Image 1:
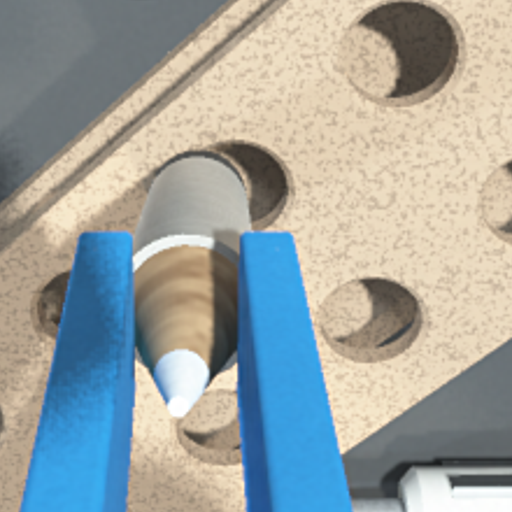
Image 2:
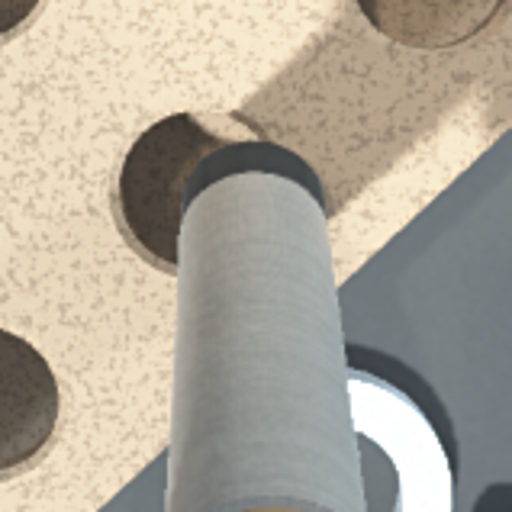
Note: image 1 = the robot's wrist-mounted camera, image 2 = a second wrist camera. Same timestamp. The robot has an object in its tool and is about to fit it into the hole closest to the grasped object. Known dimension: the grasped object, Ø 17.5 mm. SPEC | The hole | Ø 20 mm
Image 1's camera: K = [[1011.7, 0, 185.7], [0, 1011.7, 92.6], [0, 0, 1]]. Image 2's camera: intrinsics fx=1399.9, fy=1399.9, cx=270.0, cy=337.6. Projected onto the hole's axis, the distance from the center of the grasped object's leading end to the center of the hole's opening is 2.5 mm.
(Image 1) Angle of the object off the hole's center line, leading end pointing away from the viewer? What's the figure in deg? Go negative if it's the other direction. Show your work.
If it were straight, the object would be seen about 29° from end-on
It's seen about 11° from end-on
Its rear end leans 29 - 11 = 18° toward the viewer, so its leading end points away from the viewer
Final answer: 18
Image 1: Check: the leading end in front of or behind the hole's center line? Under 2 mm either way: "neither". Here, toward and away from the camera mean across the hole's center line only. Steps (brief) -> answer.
Leading end at [198, 196], hole at [234, 194]
Gap along the axis ≈ 2.5 mm
Pushed straight in, it lands at [198, 189]
Its miss has a component of 4.3 px toward the viewer
Scale that way ≈ 4.79 px/mm
Offset = 4.3 / 4.79 = 0.9 mm
Final answer: neither
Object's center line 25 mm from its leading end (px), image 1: [195, 227]
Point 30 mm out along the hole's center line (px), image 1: [237, 285]
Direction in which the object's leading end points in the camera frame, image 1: [0.03, -0.09, 1.00]
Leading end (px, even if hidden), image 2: [252, 202]
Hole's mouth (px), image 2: [198, 192]
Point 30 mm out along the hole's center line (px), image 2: [192, 241]
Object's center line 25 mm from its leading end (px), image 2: [257, 309]
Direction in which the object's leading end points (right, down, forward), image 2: [-0.03, -0.55, 0.84]
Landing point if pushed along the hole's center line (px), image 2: [252, 198]
